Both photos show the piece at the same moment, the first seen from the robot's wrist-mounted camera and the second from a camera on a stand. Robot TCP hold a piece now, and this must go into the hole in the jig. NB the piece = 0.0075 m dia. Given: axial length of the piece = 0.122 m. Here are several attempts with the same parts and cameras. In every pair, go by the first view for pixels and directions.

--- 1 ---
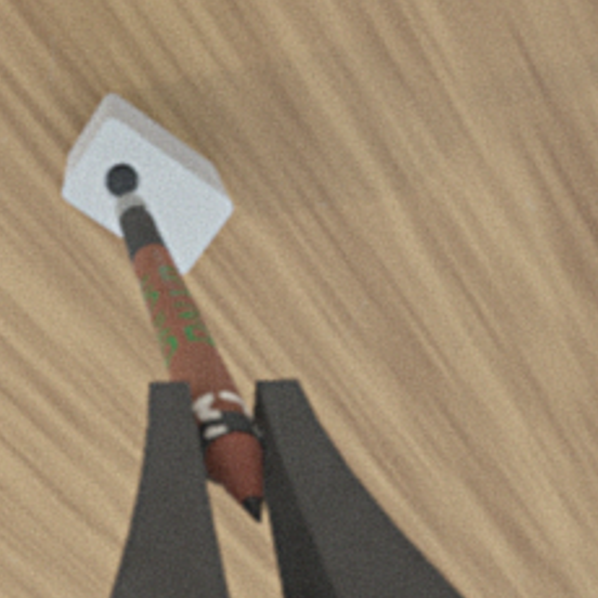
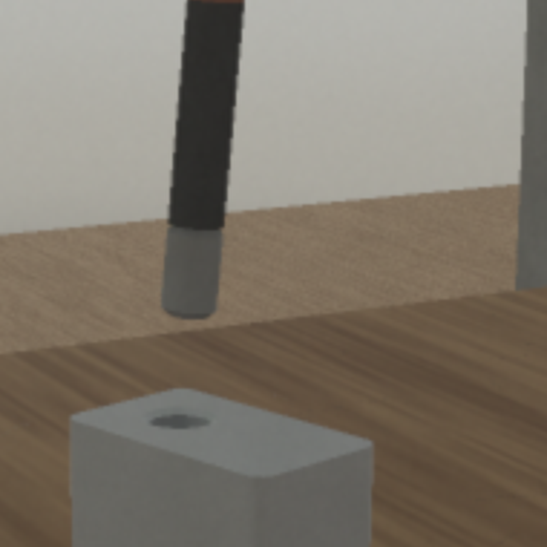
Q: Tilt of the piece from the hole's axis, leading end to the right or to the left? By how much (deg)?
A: 4.5° left
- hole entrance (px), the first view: [122, 181]
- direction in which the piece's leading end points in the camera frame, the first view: [-0.10, -0.48, 0.87]

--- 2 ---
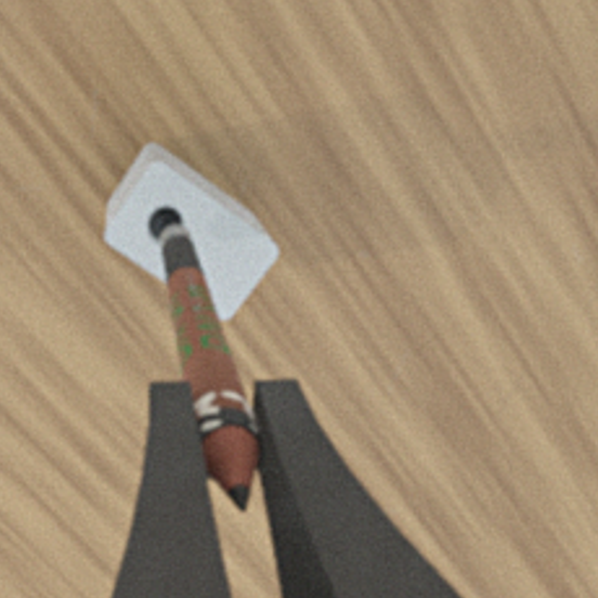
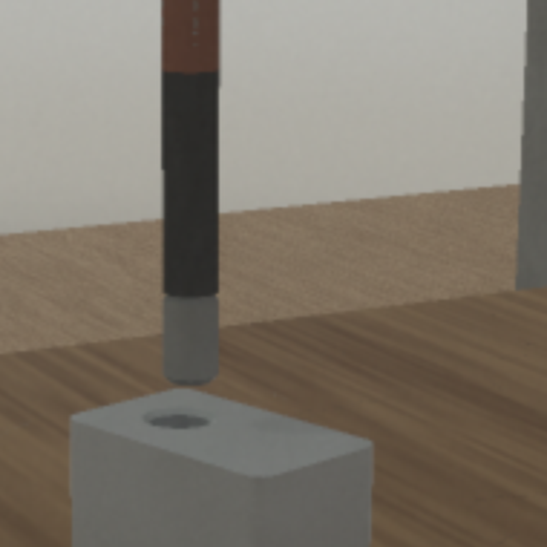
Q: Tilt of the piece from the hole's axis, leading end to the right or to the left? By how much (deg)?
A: 0.3° right
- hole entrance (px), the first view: [166, 225]
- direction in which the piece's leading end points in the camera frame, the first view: [0.00, -0.42, 0.91]

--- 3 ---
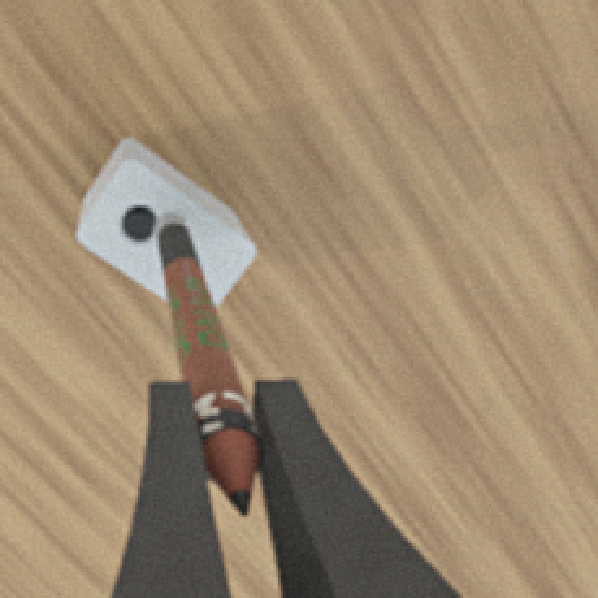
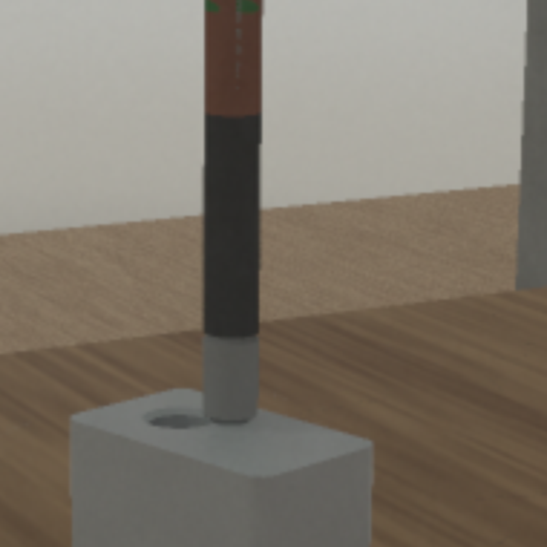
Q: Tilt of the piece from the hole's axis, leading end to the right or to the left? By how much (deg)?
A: 0.0°
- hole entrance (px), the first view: [140, 224]
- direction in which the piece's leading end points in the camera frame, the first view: [-0.01, -0.45, 0.89]

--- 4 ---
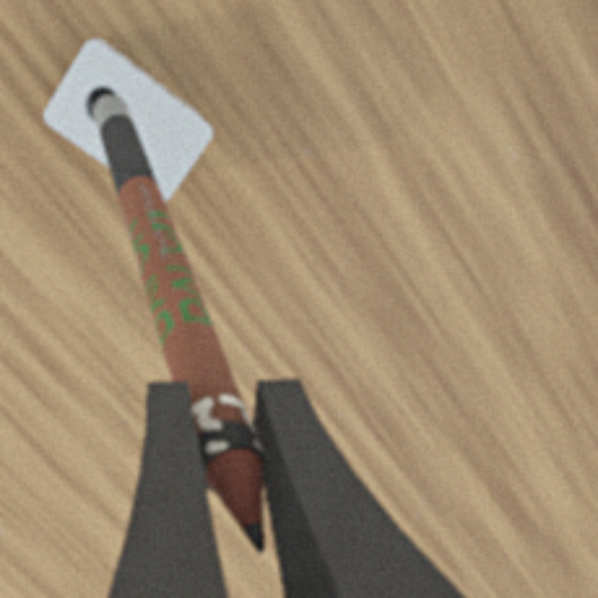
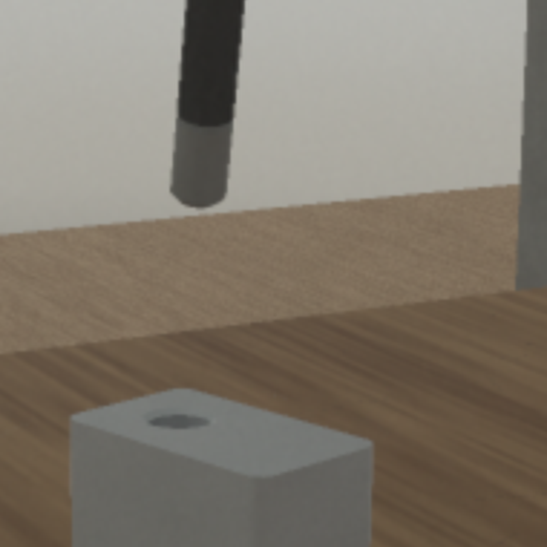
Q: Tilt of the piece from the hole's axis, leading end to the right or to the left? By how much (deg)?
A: 7.4° left
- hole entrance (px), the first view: [103, 105]
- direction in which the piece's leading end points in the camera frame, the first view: [-0.14, -0.65, 0.74]

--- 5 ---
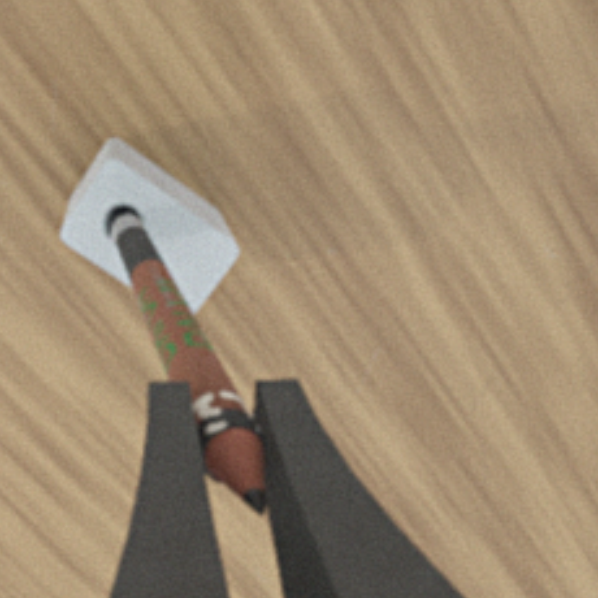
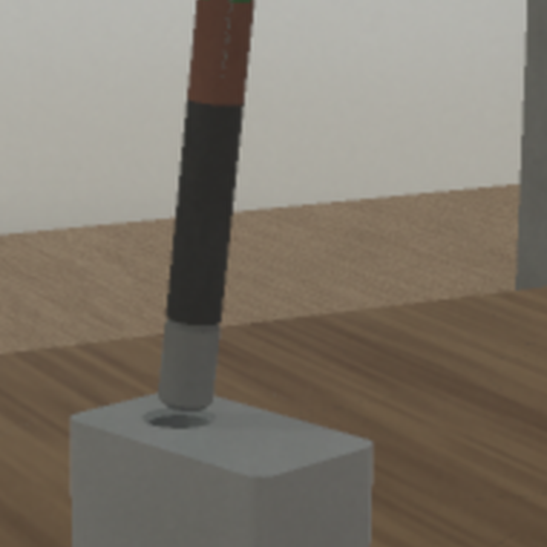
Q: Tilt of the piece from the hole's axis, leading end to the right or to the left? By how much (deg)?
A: 5.5° left
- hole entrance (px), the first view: [123, 224]
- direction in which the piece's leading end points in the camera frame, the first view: [-0.11, -0.44, 0.89]
